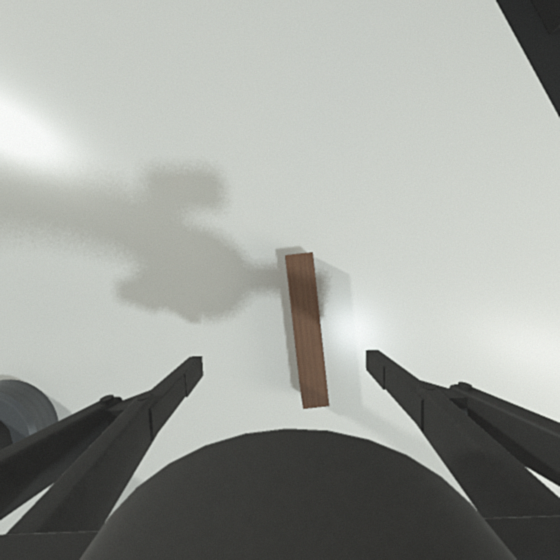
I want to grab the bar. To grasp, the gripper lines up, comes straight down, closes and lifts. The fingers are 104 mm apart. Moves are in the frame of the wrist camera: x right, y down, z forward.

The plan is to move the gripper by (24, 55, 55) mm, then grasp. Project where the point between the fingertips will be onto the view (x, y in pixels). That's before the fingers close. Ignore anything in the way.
(309, 399)

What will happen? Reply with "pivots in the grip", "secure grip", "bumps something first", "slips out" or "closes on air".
secure grip
